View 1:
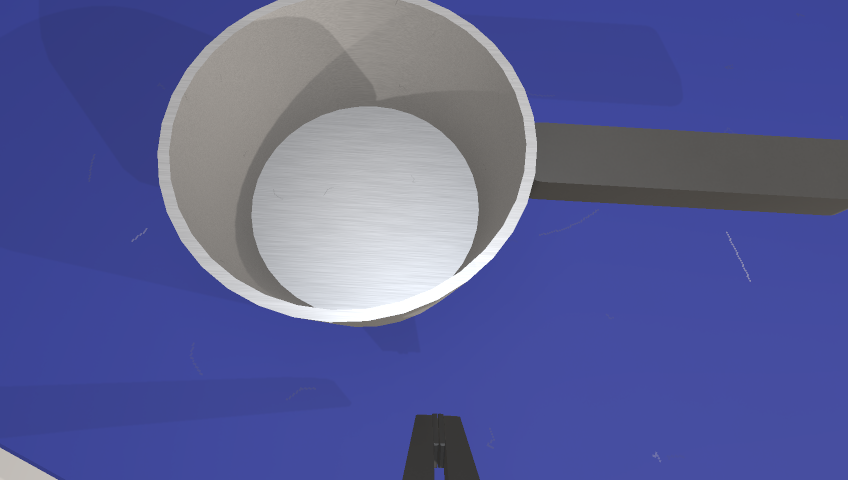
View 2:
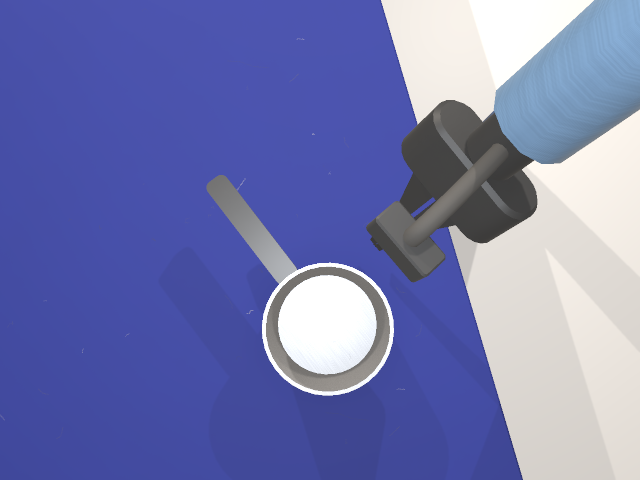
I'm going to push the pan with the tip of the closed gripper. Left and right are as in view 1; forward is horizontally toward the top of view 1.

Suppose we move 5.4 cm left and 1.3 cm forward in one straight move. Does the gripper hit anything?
No.

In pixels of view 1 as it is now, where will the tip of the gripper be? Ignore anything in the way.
(282, 385)

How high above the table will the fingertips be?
2.1 cm

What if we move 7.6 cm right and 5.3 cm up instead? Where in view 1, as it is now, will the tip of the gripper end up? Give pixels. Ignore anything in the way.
(759, 436)
